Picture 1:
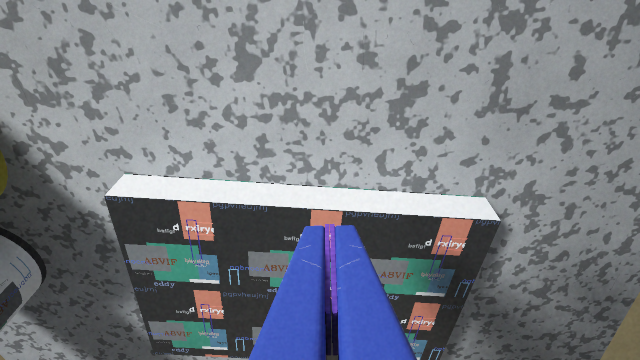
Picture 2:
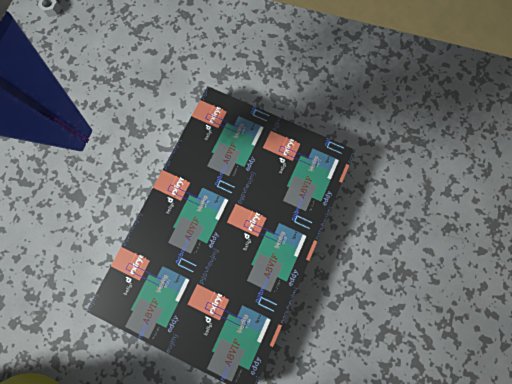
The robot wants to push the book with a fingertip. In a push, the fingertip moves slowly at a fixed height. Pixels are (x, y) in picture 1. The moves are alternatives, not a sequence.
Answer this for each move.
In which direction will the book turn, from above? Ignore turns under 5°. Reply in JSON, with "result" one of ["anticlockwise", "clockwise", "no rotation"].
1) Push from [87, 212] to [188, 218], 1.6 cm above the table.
{"result": "clockwise"}
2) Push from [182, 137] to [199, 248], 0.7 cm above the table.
{"result": "anticlockwise"}
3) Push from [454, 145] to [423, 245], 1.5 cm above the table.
{"result": "clockwise"}
